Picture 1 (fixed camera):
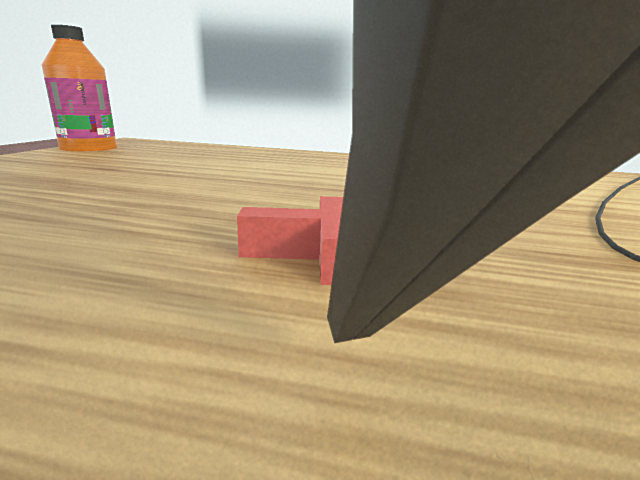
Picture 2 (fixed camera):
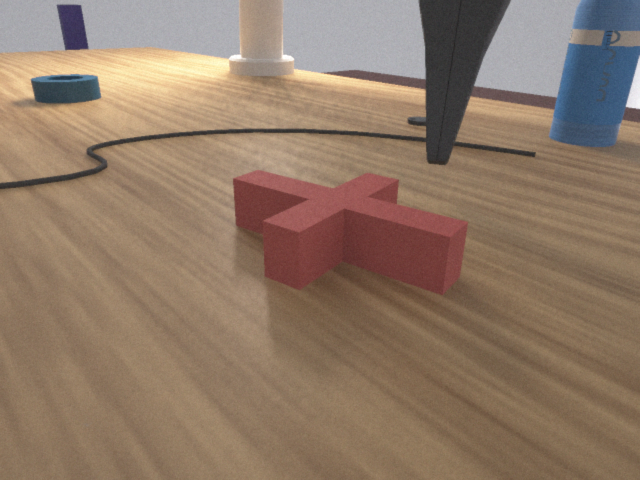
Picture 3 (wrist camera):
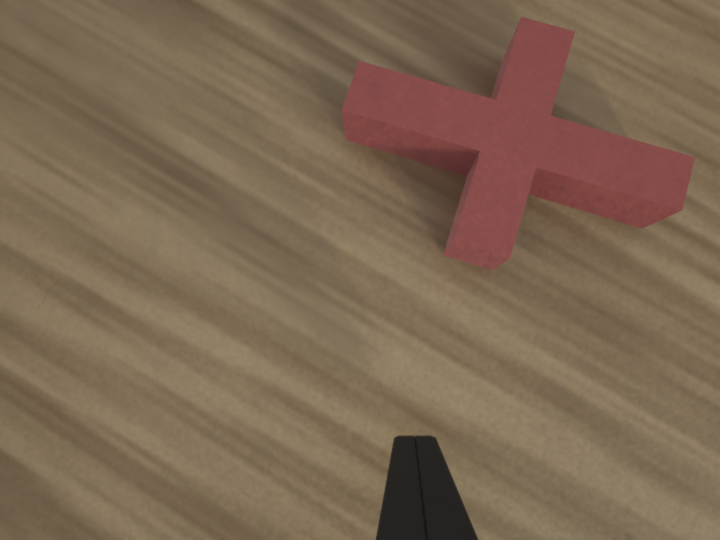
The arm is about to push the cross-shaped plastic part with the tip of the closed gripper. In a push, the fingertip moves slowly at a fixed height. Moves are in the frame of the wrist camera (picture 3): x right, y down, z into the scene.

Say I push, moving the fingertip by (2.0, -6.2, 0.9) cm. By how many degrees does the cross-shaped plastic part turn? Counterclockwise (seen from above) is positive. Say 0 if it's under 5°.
0
